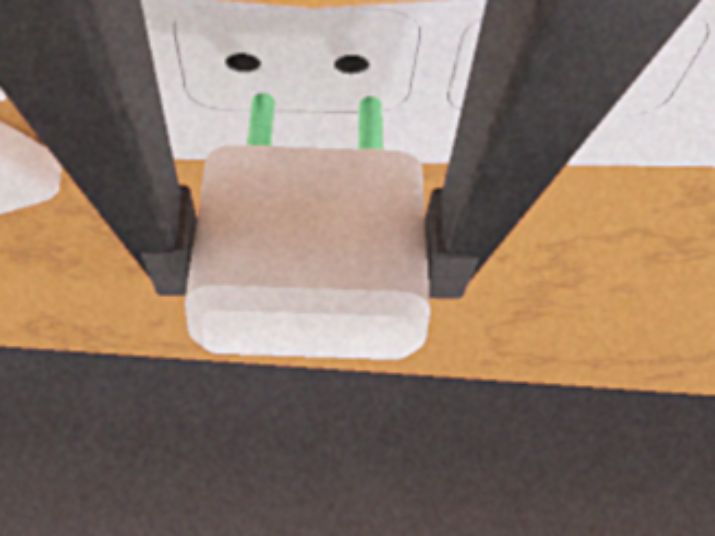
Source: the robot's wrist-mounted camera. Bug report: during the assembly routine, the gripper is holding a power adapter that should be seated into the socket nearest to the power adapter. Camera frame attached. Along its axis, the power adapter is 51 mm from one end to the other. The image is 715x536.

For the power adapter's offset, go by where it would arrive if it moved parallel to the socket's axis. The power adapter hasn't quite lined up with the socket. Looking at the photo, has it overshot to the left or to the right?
It has overshot to the right.

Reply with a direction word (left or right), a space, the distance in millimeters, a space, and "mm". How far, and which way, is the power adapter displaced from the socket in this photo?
right 4 mm

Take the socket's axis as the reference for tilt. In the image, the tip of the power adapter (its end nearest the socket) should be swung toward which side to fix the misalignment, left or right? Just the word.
left

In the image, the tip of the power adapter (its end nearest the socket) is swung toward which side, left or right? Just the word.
right

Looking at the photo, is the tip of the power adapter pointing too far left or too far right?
It's pointing too far right.

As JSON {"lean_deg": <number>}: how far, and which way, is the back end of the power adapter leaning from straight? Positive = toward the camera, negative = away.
{"lean_deg": 18}

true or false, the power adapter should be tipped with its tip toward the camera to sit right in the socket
true

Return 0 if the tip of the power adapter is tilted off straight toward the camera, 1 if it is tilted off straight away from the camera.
1

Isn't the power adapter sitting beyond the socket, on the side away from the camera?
Yes
